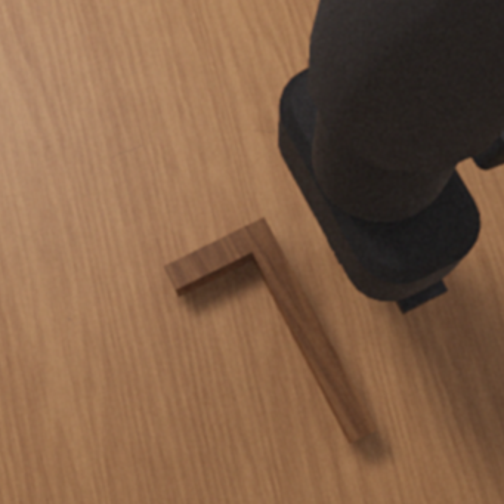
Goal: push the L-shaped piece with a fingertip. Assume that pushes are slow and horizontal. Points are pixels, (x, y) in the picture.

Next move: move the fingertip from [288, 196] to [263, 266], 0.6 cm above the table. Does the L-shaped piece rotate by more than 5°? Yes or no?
Yes
